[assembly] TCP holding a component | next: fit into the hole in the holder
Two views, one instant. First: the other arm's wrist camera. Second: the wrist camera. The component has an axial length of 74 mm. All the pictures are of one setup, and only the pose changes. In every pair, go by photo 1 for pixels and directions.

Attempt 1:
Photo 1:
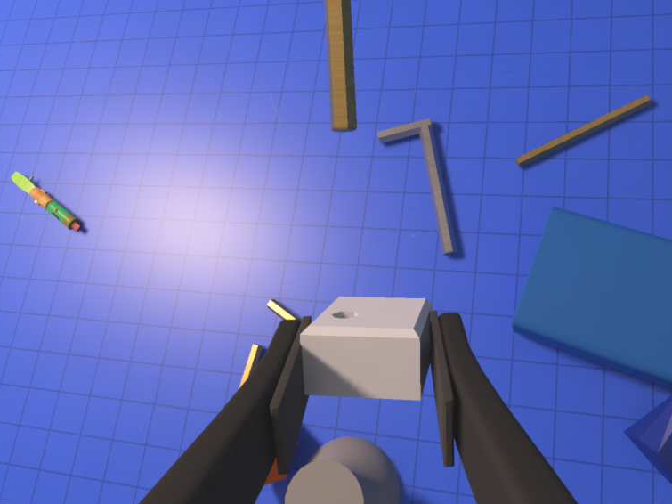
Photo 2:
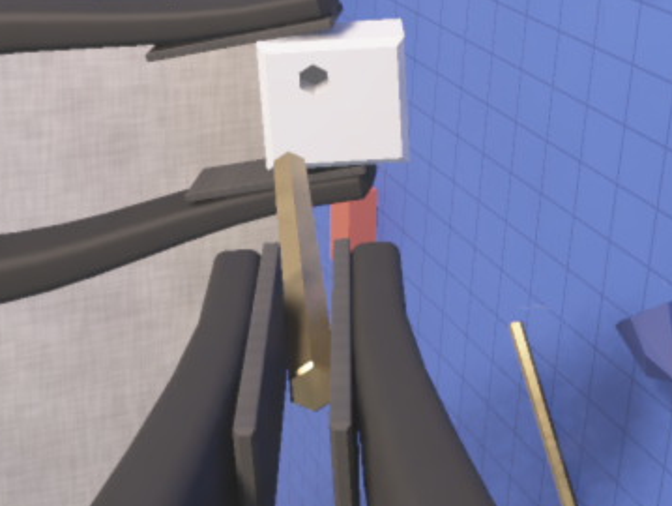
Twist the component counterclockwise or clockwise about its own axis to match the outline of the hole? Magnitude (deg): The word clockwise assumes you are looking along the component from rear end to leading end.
0°

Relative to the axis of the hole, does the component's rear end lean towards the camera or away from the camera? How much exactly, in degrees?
5° away

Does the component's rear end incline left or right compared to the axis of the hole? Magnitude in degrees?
1° left

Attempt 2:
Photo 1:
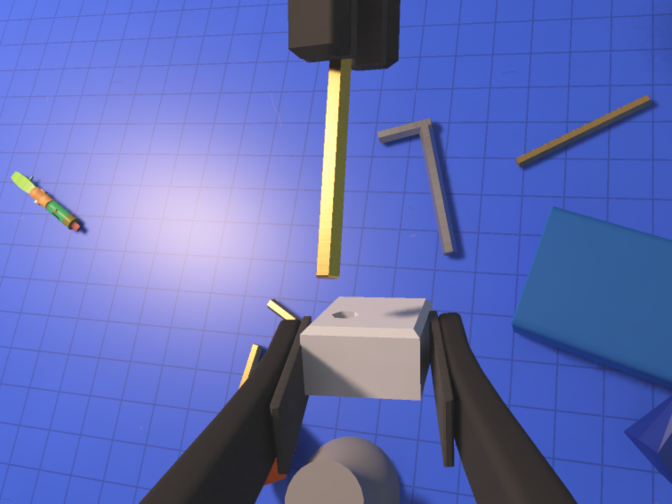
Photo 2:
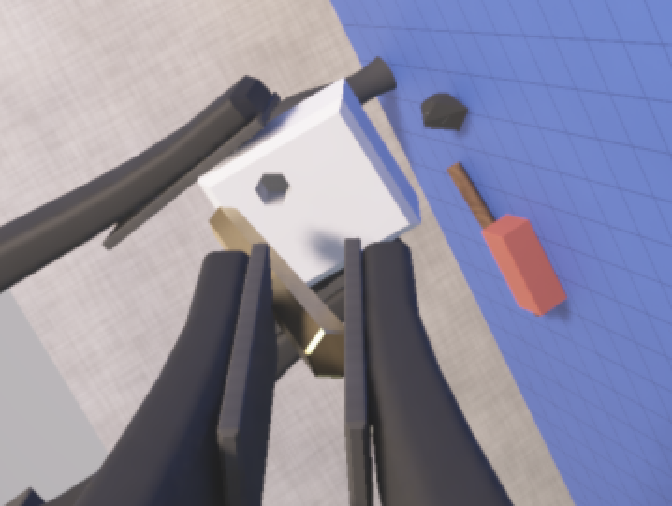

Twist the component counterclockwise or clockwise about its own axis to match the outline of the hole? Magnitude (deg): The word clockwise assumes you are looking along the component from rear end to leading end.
10° counterclockwise

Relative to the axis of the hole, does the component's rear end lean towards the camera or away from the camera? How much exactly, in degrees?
18° away

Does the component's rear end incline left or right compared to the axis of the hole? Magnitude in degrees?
5° right
